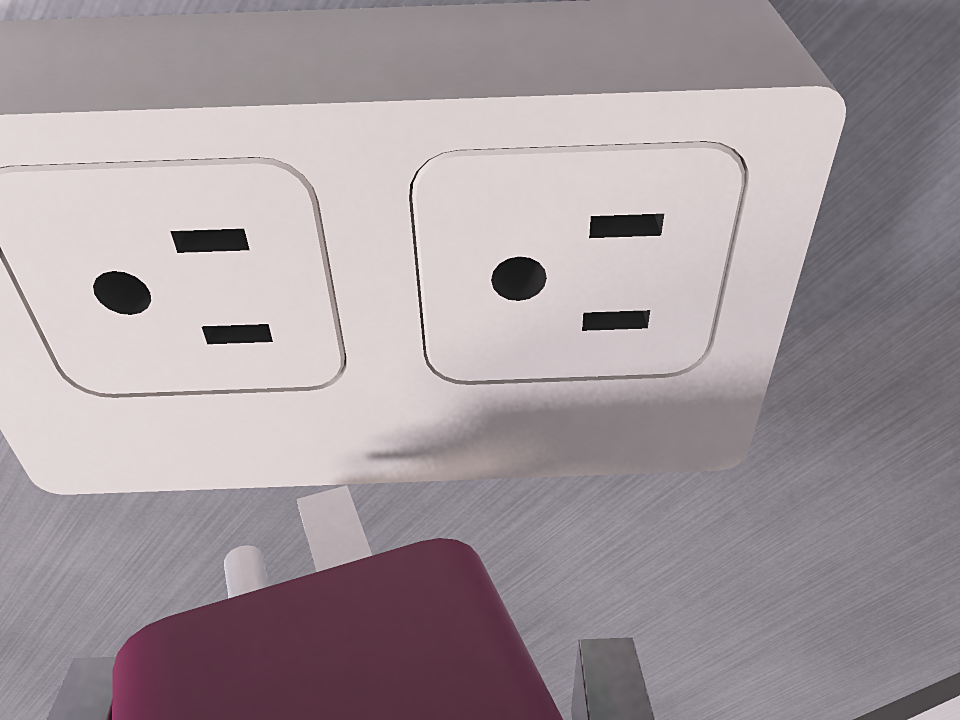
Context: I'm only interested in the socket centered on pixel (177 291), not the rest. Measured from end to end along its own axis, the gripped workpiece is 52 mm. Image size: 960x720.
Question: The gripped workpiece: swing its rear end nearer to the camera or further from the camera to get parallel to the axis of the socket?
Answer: Further
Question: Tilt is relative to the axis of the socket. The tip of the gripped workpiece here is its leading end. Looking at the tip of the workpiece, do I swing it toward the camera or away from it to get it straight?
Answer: Toward
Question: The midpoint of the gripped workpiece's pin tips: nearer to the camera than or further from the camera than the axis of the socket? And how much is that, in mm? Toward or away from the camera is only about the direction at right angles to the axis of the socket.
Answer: Further, 28 mm
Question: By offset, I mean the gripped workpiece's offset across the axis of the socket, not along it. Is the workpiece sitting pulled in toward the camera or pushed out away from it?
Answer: Pushed out away from the camera, 28 mm.
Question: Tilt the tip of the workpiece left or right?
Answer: Right
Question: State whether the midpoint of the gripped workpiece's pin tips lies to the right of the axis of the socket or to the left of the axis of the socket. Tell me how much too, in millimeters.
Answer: Right, 19 mm
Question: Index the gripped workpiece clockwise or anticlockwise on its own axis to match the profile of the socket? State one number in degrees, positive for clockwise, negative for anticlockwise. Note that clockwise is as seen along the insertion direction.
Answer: 0
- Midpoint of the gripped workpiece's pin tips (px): (290, 544)
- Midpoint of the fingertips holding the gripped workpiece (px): (362, 684)
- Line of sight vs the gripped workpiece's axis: 42 degrees
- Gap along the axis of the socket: 9 mm
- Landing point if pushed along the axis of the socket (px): (300, 485)
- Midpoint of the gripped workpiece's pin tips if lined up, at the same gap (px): (154, 350)
